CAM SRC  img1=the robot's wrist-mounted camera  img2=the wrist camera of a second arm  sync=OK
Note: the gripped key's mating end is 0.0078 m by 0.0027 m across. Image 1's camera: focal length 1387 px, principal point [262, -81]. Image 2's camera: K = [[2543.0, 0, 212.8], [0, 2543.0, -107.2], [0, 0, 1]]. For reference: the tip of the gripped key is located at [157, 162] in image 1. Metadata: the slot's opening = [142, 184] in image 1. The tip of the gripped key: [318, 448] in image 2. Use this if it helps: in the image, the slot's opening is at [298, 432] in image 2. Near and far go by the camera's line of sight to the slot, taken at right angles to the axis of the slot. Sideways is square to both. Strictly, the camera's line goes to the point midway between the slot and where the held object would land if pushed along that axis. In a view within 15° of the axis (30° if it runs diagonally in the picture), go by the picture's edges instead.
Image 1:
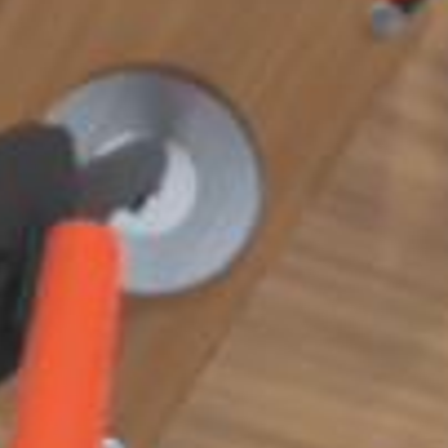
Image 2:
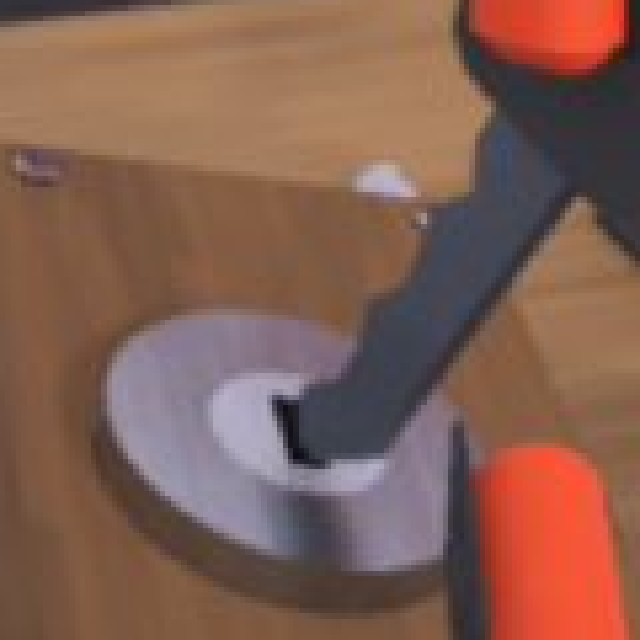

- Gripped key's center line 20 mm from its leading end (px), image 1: [95, 199]
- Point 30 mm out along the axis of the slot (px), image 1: [94, 296]
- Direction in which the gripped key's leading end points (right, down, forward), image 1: [0.27, -0.03, 0.96]
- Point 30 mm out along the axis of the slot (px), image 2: [418, 89]
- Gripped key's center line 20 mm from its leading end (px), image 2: [467, 244]
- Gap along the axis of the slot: 2.1 mm
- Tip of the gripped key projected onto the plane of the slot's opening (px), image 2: [310, 471]
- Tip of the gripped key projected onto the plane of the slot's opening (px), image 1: [160, 155]
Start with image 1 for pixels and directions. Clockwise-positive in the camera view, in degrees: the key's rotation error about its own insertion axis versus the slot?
-30°
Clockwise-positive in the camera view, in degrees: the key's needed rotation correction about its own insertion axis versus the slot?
30°
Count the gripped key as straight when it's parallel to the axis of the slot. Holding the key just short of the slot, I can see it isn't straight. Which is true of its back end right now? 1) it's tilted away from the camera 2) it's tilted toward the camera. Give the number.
2
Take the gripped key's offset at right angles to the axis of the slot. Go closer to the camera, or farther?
Farther.
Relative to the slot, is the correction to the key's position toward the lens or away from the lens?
Away from the lens
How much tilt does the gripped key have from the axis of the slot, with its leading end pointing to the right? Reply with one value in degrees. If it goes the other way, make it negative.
+14
